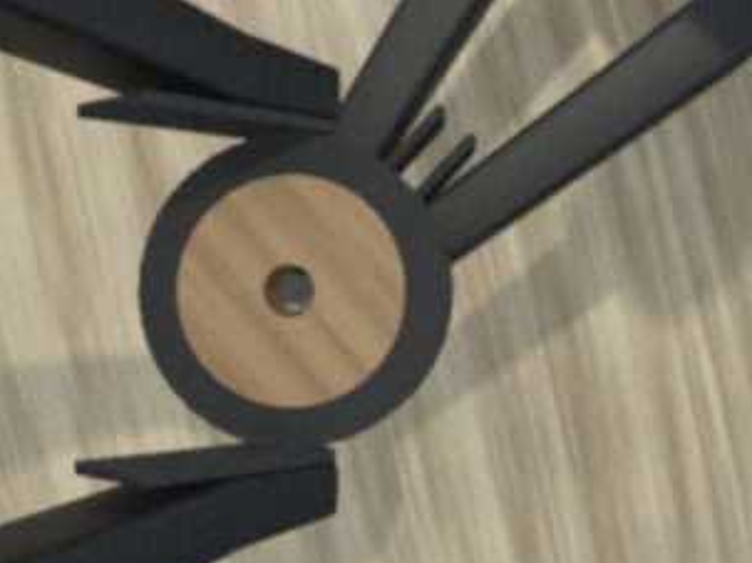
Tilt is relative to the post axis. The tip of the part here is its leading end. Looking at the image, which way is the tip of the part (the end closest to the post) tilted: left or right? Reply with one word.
right

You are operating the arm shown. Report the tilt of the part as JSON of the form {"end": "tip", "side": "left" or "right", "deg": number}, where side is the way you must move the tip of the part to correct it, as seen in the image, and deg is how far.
{"end": "tip", "side": "left", "deg": 3}

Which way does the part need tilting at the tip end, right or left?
Left

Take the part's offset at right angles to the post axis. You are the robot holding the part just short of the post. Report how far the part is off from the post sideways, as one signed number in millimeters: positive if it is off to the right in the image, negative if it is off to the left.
+2 mm

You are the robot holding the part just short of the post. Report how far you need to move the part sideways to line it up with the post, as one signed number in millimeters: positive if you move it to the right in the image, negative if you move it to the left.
-2 mm

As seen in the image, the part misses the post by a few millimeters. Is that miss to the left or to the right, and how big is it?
To the right, 2 mm
